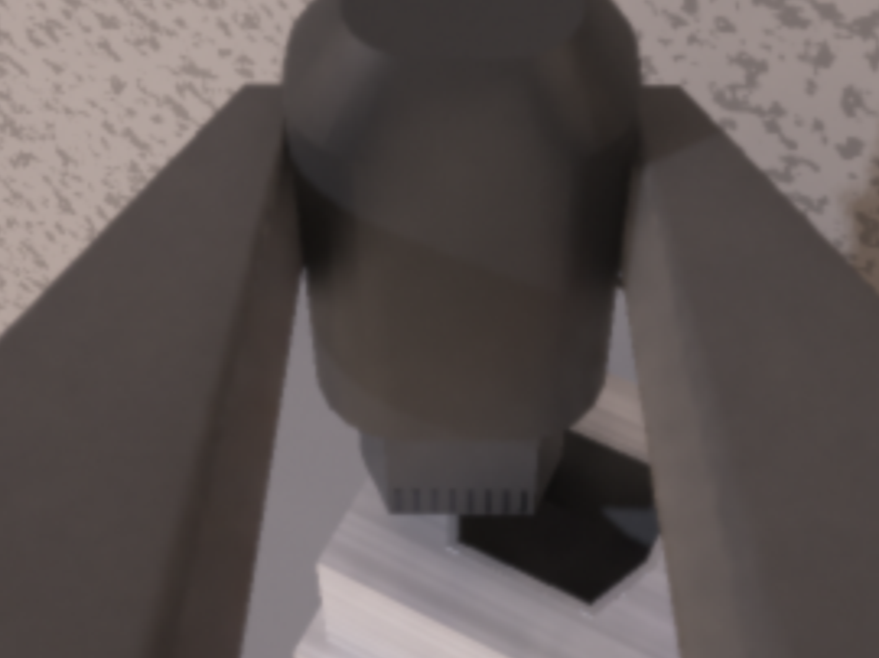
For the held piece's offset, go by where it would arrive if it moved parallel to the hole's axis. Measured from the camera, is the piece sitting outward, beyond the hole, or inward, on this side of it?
Outward

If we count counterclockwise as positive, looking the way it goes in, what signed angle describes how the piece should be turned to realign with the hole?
-27°

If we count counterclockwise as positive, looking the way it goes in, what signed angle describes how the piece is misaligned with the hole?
27°

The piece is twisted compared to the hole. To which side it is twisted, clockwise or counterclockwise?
Counterclockwise

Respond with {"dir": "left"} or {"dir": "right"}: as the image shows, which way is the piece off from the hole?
{"dir": "left"}
